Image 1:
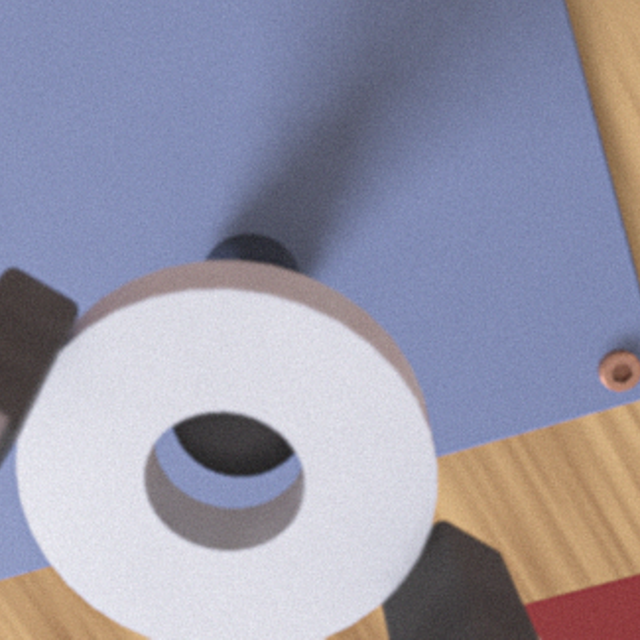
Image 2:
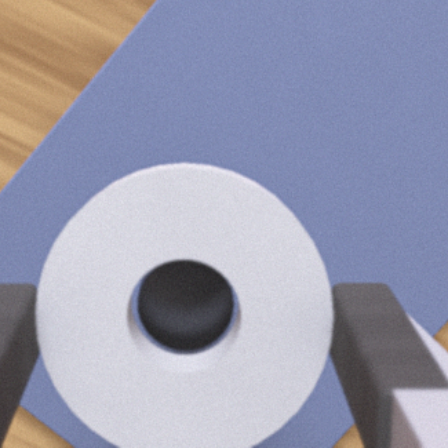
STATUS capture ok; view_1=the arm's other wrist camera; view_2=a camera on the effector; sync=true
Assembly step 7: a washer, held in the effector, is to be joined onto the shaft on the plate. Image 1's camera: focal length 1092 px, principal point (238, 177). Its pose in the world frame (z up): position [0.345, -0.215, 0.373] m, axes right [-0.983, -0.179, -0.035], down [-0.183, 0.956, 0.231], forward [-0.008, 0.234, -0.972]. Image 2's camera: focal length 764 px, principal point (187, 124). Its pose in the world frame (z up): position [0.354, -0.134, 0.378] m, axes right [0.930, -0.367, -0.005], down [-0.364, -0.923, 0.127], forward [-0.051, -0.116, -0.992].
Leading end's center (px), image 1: (230, 442)
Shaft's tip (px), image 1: (239, 414)
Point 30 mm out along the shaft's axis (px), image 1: (224, 609)
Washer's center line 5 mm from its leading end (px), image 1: (225, 473)
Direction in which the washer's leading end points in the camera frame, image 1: [0.07, -0.31, 0.95]
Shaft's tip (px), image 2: (185, 304)
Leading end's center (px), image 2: (185, 302)
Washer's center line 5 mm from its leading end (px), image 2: (184, 312)
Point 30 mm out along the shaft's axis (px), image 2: (183, 416)
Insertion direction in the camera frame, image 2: [0.01, -0.13, 0.99]
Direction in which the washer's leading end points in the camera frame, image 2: [0.02, -0.03, 1.00]
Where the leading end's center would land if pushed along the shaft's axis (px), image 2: (185, 293)
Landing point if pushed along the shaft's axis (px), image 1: (231, 427)
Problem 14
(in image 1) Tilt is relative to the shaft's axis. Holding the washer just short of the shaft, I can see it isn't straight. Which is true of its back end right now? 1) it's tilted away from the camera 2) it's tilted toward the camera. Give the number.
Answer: 1
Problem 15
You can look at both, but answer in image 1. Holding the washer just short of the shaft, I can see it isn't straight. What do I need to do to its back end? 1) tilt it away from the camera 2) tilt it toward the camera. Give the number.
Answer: 2
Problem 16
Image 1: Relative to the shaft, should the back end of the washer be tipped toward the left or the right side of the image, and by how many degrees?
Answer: Toward the right side, 2 degrees
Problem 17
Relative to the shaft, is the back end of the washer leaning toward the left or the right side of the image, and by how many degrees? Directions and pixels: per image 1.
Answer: Toward the left side, 2 degrees
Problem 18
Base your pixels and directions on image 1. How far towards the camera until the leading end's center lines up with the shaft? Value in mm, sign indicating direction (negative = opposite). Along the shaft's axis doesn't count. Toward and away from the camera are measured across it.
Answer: 1.4
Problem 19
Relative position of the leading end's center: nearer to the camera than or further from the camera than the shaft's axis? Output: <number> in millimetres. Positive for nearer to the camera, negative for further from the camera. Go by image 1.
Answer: -1.4
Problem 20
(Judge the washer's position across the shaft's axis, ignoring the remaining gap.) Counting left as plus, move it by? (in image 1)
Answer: -0.7 mm
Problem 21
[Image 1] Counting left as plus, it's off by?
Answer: 0.7 mm
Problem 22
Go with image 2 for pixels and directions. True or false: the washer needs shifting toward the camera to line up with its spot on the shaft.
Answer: False
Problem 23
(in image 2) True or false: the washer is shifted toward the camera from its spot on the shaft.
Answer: True
